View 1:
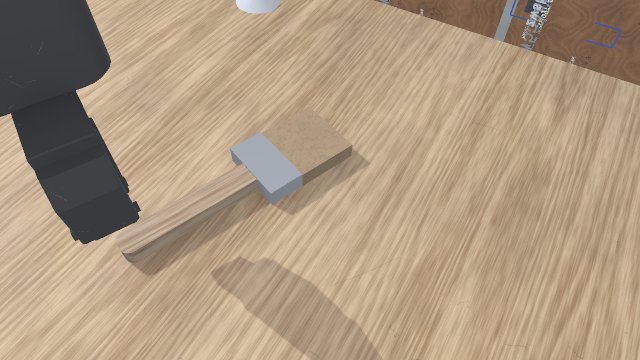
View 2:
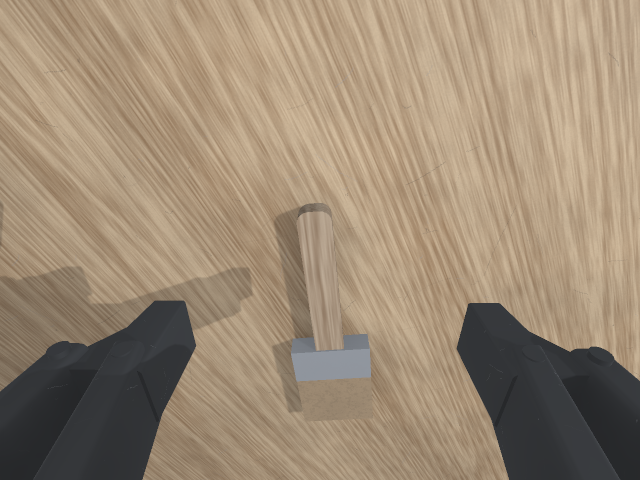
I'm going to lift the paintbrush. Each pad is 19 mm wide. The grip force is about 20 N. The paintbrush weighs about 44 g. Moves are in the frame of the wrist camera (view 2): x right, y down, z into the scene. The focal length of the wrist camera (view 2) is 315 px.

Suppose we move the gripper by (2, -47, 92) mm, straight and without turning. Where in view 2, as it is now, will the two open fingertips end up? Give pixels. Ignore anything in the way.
(256, 205) and (395, 205)

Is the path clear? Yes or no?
No
